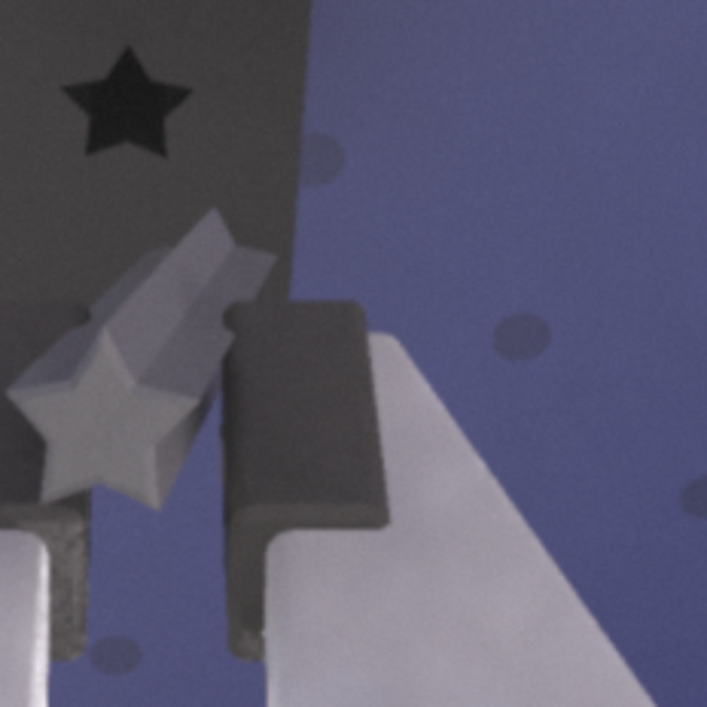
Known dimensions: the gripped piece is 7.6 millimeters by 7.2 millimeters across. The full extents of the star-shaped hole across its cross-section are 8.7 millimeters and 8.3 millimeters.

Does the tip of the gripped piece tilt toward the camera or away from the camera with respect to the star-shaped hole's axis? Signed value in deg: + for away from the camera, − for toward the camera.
27

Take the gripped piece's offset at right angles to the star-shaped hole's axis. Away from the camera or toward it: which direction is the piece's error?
Away from the camera.

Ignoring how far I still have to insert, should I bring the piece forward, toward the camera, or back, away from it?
I should bring it forward.

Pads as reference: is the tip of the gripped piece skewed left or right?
right

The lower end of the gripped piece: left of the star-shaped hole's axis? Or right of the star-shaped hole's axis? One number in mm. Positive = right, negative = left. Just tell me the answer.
5.2

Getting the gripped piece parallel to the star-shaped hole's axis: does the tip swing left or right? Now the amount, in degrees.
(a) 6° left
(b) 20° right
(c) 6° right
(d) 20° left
a

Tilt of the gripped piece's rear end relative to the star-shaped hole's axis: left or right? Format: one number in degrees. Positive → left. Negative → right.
6
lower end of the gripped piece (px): [212, 273]
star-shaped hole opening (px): [127, 107]
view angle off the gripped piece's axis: 9°
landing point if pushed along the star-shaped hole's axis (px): [208, 128]
